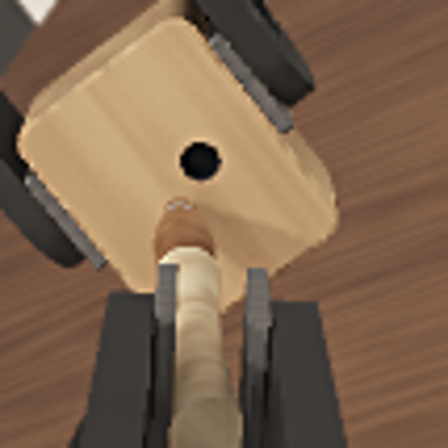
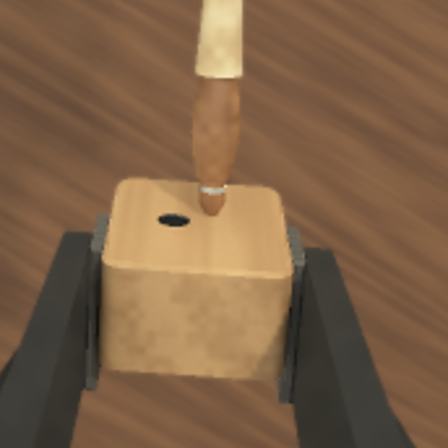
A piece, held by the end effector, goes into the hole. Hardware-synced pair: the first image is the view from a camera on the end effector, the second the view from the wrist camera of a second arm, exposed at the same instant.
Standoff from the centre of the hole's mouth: 0.2 mm
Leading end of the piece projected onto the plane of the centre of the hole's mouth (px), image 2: (211, 215)
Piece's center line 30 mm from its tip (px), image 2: (222, 12)
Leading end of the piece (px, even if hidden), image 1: (178, 207)

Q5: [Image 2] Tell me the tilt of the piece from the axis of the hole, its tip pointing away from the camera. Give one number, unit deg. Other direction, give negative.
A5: -4

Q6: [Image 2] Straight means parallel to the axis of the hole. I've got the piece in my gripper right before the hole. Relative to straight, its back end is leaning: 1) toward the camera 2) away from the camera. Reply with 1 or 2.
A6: 2
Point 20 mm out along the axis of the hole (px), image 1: (199, 213)

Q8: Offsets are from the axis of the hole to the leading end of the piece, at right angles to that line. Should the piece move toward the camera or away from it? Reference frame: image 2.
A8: toward

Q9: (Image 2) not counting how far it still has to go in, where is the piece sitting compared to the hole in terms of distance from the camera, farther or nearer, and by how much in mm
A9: farther, 3.0 mm
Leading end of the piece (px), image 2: (211, 213)

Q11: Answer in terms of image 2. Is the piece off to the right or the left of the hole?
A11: It's off to the right.
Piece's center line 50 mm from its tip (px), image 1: (203, 395)
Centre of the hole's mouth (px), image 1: (200, 161)
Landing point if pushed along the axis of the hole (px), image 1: (178, 207)
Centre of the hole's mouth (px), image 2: (173, 220)
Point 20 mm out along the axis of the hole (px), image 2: (182, 88)

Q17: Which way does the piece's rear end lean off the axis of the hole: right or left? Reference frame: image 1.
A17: Right

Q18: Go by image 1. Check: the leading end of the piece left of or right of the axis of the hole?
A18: Left
